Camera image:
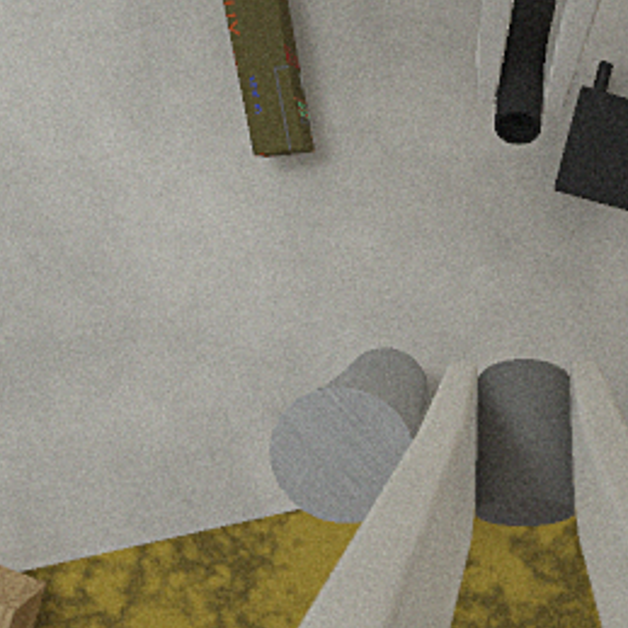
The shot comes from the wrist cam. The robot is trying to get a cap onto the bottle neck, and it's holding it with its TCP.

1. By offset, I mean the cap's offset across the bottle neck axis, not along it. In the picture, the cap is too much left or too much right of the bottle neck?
Too much right
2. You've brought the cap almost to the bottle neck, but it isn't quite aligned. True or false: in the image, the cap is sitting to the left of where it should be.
False
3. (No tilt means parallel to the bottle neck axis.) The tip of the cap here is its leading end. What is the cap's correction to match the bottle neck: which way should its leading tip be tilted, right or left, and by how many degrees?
Right, 3 degrees
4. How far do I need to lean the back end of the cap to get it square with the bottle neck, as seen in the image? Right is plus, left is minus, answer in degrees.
-3°
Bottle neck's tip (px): (517, 127)
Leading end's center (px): (523, 379)
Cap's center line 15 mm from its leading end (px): (524, 461)
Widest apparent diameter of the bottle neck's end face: 47 px
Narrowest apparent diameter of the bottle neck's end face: 36 px
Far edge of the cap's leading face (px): (521, 398)
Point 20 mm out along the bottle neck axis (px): (512, 198)
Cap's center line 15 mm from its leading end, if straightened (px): (519, 459)
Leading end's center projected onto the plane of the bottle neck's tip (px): (538, 124)
